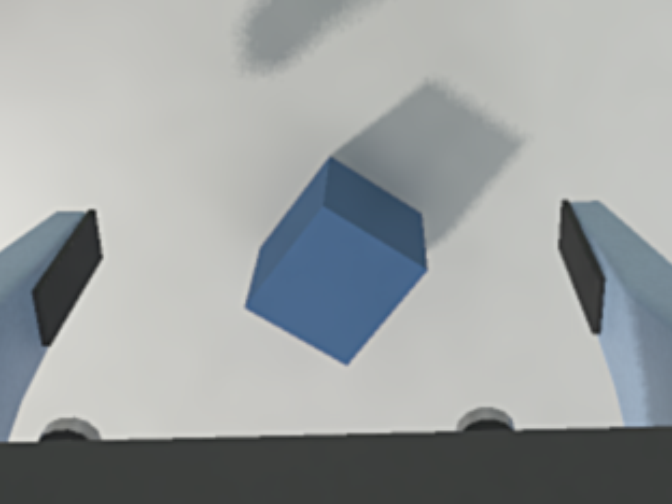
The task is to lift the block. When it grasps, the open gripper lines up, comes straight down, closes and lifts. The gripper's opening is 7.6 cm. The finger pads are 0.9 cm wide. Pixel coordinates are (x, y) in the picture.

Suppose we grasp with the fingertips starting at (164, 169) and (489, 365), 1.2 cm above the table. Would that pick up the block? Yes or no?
Yes
